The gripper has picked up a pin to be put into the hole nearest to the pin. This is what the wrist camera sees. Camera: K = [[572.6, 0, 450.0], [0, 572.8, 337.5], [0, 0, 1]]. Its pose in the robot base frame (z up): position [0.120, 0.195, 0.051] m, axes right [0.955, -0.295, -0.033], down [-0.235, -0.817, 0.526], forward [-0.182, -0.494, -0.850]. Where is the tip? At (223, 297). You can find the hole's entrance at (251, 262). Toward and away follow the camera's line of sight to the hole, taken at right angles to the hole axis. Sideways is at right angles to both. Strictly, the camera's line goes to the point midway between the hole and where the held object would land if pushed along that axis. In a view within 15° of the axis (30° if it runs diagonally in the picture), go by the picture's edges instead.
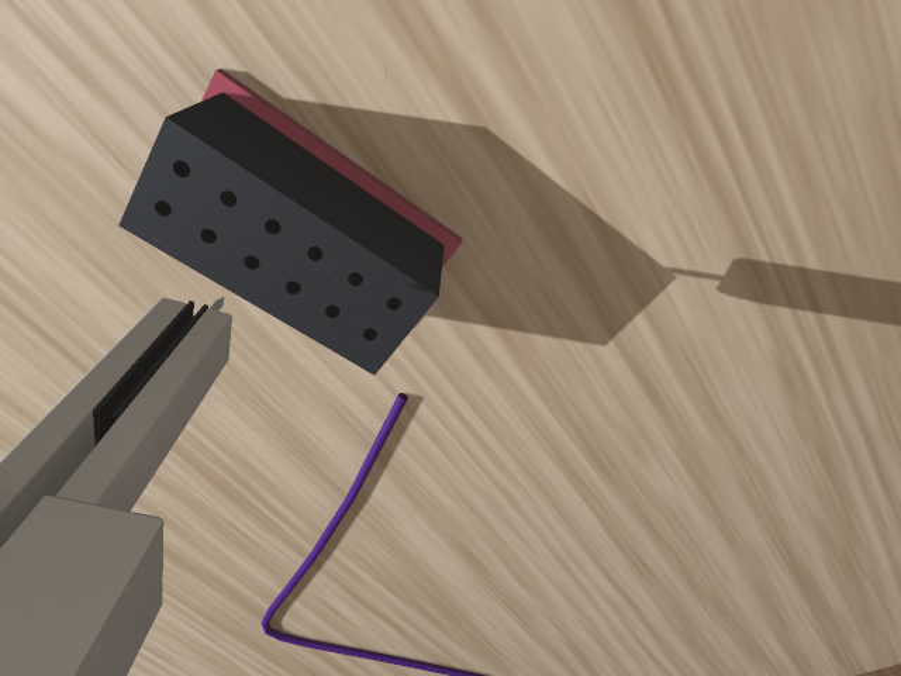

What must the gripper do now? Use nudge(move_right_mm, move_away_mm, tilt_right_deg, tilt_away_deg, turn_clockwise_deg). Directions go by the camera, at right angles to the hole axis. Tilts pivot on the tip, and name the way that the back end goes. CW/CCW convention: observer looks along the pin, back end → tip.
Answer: nudge(0.1, 0.5, 0, 0, 0)

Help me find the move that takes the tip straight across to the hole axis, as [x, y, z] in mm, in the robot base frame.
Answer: [-0.4, -0.3, 0.0]

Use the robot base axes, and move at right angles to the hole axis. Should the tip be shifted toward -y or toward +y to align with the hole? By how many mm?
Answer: -y, 0.3 mm

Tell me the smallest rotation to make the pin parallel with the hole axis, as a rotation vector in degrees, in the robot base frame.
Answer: [0, 0, 0]
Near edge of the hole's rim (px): (256, 257)
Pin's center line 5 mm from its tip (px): (216, 306)
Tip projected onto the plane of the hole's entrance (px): (252, 261)
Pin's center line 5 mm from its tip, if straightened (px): (216, 306)
